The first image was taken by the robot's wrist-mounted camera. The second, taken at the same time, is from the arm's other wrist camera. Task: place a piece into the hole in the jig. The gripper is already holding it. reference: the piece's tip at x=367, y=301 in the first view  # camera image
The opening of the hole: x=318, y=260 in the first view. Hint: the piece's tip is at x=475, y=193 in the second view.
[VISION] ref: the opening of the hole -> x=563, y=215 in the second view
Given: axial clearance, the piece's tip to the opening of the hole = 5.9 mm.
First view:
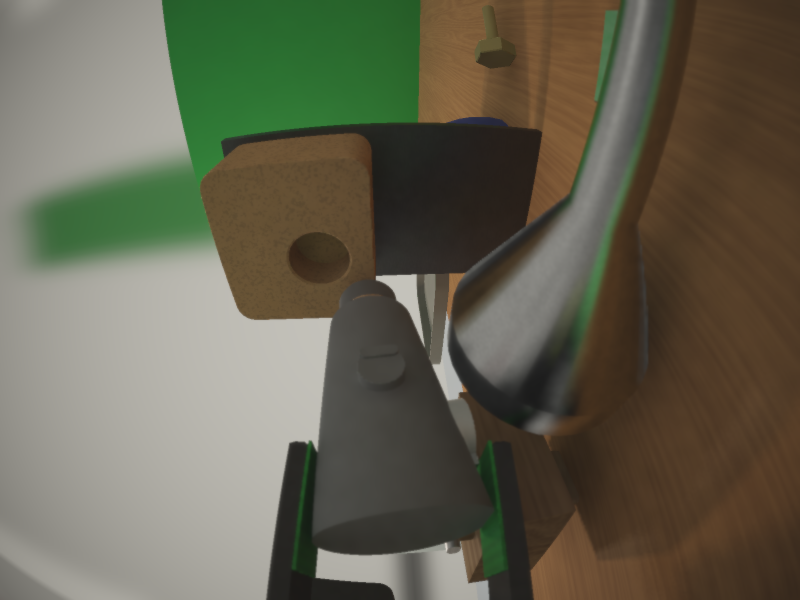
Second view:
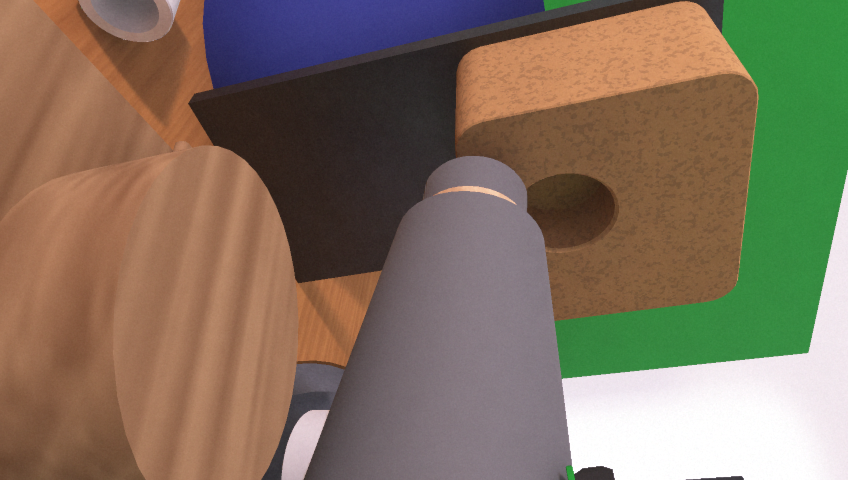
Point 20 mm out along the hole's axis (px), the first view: x=311, y=295
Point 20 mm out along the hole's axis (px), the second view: x=575, y=281
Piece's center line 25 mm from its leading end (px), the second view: x=464, y=288
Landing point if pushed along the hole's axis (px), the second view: x=475, y=176
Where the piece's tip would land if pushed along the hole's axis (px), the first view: x=367, y=291
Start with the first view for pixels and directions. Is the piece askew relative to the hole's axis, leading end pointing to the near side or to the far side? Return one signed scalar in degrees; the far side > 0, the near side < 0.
+3
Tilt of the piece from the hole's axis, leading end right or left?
Left
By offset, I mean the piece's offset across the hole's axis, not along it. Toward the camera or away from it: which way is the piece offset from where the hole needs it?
Away
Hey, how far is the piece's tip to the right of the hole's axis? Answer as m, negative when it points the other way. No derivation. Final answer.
+0.0195
